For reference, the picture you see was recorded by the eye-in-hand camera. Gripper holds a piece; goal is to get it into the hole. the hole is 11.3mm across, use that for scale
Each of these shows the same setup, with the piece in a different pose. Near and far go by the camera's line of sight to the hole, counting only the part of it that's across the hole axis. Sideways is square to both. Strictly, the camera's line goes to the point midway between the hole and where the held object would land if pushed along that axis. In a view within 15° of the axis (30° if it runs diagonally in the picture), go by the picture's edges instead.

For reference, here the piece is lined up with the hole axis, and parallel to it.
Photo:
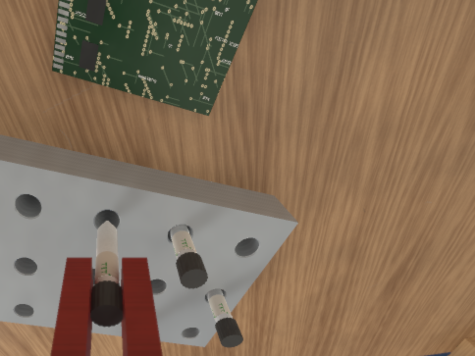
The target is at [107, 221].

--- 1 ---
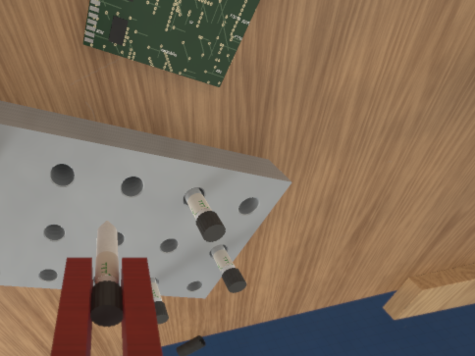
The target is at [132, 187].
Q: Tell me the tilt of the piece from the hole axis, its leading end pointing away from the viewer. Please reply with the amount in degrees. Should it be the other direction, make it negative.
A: 6.8
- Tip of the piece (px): [107, 222]

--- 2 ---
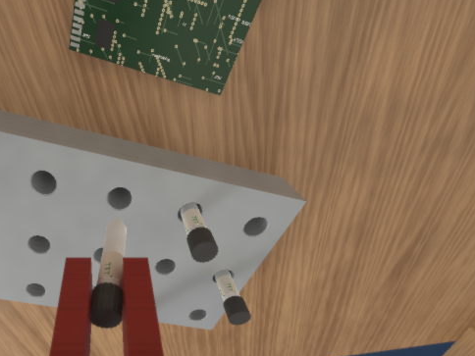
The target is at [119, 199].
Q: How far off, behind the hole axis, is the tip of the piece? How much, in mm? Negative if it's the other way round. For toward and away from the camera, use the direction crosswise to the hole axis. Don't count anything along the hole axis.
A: 4
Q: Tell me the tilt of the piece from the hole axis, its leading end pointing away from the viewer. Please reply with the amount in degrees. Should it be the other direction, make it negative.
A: -2.9
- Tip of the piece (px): [118, 219]

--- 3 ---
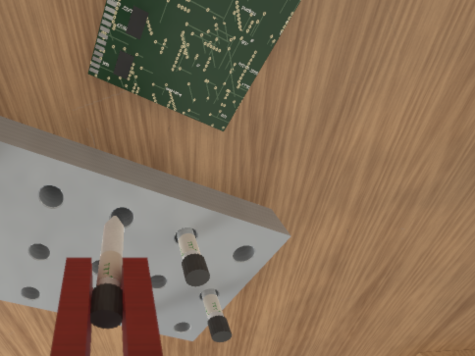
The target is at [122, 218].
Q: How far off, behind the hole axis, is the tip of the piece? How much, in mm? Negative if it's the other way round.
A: -8
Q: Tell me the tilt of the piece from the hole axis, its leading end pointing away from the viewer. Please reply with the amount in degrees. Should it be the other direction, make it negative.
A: -3.2
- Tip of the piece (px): [114, 217]

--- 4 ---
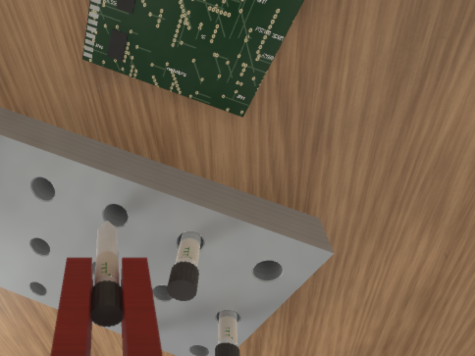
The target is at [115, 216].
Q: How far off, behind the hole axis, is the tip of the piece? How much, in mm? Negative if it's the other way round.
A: 4
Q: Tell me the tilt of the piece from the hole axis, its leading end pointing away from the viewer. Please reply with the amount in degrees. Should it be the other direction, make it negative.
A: 8.1
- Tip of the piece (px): [107, 222]
